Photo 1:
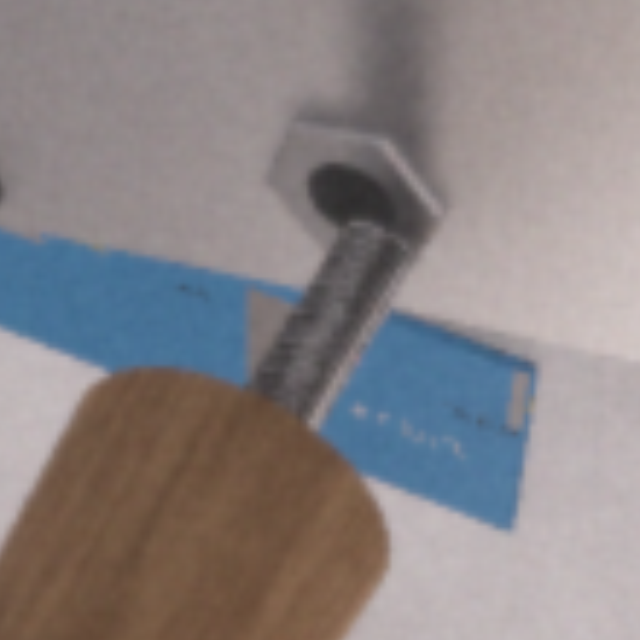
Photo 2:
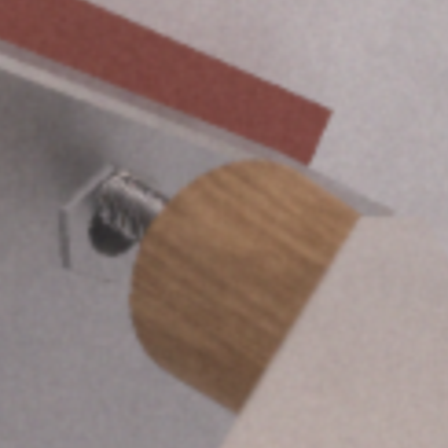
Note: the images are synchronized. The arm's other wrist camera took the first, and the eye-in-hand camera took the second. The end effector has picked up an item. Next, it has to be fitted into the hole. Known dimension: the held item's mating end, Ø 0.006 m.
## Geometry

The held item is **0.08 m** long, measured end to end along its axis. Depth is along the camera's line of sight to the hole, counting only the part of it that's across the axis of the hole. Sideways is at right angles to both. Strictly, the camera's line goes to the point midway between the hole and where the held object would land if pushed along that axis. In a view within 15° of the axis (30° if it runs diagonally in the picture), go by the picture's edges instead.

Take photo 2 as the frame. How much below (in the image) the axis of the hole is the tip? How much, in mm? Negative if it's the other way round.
-2.8
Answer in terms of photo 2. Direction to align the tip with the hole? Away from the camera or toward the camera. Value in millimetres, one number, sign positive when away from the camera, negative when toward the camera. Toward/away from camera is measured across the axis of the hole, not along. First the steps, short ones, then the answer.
Photo 2: tip at (119, 199), hole at (116, 227)
Photo 1: tip at (376, 251), hole at (350, 200)
Let g be the gap along the axis, d the offset away from photo 2's camera, and s the offset downward in photo 2
s ≈ -2.8 mm
In photo 2 it looks -1.4 mm out along the axis: 0.59 g + 0.8 d + 0.01 s = -1.4
In photo 1 it looks 3.5 mm across the axis (right is positive): -0.93 d - 0.38 s = 3.5
Solving: g = 1.2 mm, d = -2.6 mm
So: 2.6
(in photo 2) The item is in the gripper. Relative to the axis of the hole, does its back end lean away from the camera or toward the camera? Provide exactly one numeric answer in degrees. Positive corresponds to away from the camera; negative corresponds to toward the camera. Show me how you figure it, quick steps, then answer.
If it were straight, the item would be seen about 36° from end-on
It's seen about 35° from end-on
Its back end leans 36 - 35 = 1° toward the camera, so its tip points away from the camera
So: -1
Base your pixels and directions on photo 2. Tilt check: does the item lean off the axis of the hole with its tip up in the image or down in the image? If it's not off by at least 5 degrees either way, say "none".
none
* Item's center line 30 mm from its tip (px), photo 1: (186, 565)
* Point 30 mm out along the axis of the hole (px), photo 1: (149, 514)
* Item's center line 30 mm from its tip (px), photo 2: (272, 296)
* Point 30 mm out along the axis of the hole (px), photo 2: (274, 324)
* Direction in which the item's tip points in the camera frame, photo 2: [-0.64, -0.33, 0.70]
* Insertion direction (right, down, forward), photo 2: [-0.66, -0.33, 0.68]
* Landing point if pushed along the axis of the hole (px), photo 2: (113, 195)
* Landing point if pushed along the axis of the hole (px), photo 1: (384, 239)
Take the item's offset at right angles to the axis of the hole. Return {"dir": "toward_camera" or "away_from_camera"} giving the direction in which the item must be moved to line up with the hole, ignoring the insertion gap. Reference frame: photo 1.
{"dir": "toward_camera"}
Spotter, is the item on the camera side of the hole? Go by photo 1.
No
